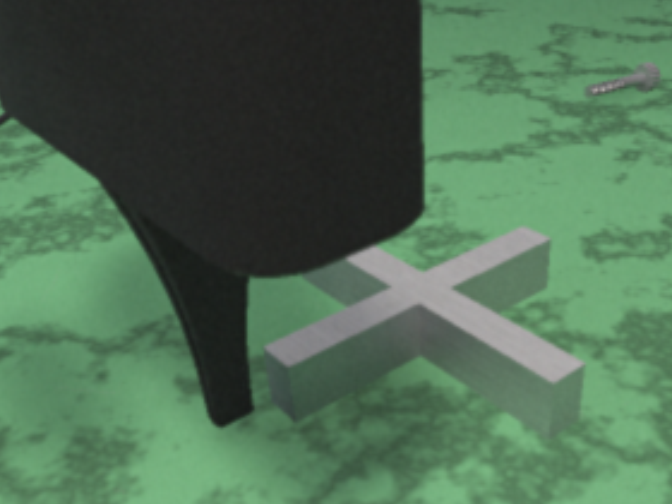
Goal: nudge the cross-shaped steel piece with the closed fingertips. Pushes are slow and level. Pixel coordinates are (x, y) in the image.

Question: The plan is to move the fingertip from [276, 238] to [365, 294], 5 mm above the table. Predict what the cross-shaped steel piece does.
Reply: It slides along with almost no turn.

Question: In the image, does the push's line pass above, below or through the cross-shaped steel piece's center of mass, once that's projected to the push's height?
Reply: Through it
